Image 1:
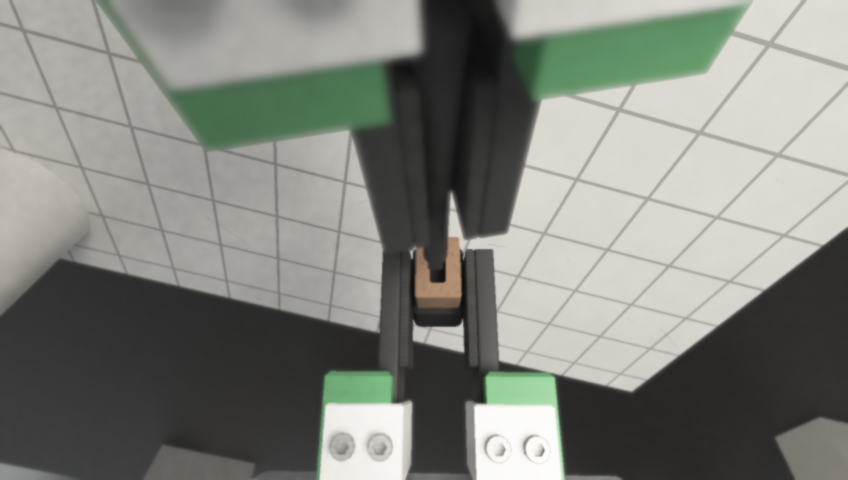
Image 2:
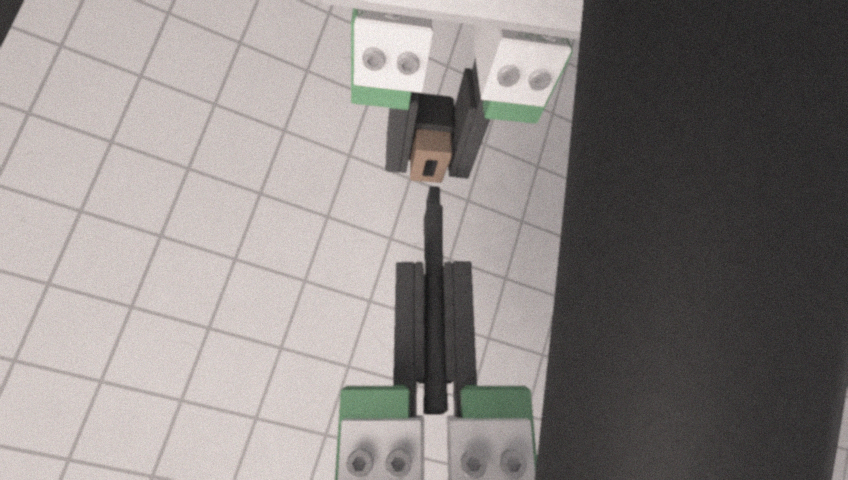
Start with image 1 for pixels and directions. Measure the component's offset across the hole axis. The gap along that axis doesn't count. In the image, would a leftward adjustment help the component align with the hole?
No

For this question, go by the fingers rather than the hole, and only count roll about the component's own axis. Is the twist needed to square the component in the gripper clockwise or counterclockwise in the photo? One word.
counterclockwise

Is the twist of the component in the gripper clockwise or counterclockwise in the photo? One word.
clockwise

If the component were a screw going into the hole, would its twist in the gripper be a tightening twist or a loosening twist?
It would be a tightening twist of 9 degrees.

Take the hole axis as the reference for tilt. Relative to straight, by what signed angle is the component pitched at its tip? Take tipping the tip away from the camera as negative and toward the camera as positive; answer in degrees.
-4°

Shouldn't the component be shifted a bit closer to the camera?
No

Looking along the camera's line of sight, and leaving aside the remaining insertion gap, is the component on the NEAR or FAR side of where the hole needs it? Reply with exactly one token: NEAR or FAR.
NEAR

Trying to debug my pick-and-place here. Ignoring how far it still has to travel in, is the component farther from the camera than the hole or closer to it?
Closer
